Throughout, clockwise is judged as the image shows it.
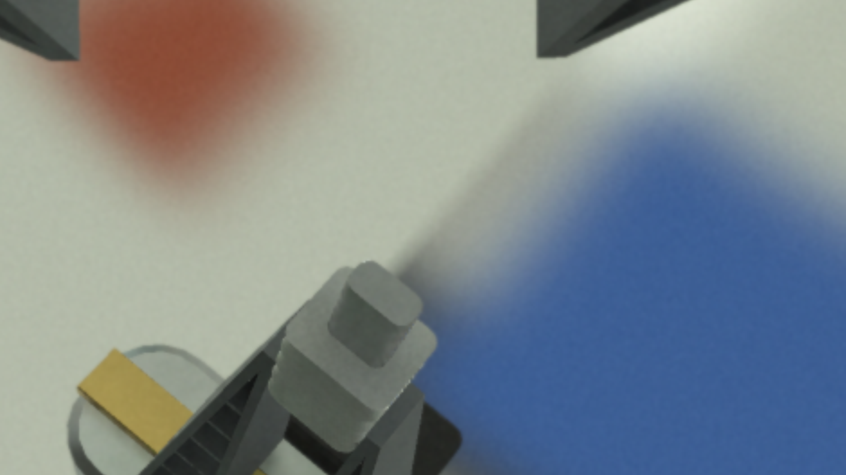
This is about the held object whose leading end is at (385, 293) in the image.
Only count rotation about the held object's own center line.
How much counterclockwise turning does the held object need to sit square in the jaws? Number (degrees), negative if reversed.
0
